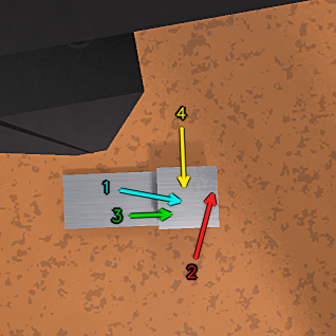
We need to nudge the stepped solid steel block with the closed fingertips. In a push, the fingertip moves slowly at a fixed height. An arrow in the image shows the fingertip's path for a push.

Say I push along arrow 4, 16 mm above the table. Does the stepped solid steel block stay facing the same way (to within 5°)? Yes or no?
No
